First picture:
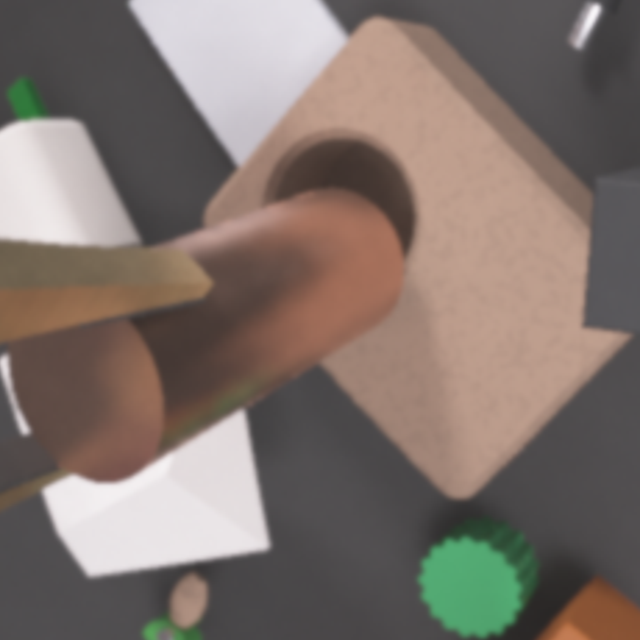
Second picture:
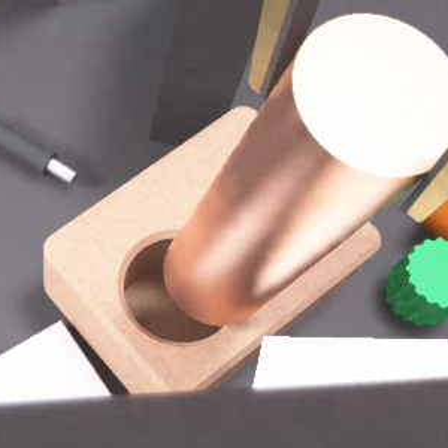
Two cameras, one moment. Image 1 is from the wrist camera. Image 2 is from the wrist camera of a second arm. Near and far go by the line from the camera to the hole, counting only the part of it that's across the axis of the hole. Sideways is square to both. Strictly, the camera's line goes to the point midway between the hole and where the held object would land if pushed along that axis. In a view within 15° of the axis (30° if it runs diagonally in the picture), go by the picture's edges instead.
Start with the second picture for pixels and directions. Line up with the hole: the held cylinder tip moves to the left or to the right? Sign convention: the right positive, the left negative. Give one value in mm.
-7
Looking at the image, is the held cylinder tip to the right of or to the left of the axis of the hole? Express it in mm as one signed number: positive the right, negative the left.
+7
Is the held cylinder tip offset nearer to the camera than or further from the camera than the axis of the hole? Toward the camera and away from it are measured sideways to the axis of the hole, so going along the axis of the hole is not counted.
further
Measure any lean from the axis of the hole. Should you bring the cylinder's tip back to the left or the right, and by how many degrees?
The right, 6.9°
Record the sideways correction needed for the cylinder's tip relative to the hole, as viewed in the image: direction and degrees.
Right, 6.9°
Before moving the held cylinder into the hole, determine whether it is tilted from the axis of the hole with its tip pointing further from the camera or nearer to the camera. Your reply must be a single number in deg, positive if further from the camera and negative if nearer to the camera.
+1.5
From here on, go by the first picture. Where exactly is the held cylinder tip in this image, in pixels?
(337, 262)
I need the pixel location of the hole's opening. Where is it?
(339, 217)
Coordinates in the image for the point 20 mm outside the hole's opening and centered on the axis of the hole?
(298, 226)
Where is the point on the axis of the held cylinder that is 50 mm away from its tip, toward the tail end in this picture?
(207, 324)
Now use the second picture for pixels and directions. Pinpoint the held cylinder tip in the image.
(216, 273)
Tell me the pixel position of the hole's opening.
(181, 286)
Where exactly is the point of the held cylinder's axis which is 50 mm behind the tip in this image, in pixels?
(290, 192)
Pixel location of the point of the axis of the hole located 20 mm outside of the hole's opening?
(194, 255)
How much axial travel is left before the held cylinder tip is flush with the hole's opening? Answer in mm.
6 mm
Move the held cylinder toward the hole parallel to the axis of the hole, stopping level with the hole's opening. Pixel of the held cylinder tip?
(211, 283)
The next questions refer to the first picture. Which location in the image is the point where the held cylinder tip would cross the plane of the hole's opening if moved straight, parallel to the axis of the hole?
(349, 259)
